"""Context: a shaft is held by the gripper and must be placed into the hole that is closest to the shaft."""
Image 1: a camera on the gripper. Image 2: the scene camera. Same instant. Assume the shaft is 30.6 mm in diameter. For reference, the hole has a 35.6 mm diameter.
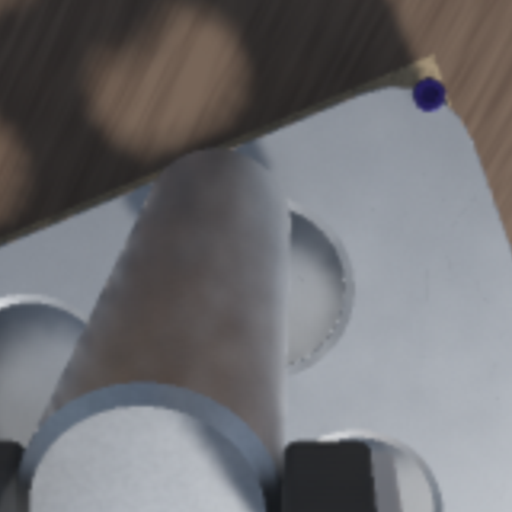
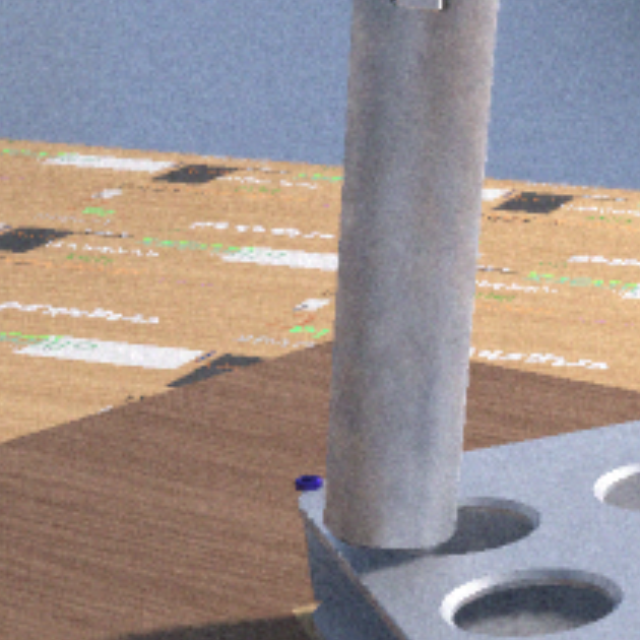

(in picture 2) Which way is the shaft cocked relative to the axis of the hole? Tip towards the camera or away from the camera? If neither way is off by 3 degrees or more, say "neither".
neither
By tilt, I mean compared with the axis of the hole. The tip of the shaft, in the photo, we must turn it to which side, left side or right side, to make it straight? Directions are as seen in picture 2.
right
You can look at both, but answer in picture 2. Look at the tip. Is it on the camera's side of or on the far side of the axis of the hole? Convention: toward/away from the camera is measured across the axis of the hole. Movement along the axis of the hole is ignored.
camera's side
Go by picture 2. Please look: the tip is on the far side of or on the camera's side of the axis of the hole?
camera's side
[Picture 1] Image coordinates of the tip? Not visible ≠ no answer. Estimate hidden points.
[218, 220]
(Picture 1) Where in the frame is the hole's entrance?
[263, 289]
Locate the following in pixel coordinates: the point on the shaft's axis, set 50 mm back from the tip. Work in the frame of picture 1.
[200, 292]
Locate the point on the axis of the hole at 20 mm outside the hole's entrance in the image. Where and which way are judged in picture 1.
[259, 303]
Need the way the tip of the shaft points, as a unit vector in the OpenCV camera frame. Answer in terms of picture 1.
[0.00, -0.44, 0.90]
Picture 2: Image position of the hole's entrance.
[457, 525]
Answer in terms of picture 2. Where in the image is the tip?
[388, 533]
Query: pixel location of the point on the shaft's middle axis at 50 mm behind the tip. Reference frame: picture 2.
[403, 322]
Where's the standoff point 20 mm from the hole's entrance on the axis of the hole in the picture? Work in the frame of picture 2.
[449, 444]
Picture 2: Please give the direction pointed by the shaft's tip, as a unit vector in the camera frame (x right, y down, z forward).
[-0.10, 0.90, 0.43]
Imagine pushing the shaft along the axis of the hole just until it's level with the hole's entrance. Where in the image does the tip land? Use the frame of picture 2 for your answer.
[389, 542]
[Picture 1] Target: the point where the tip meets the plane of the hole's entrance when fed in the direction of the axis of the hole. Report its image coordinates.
[219, 219]
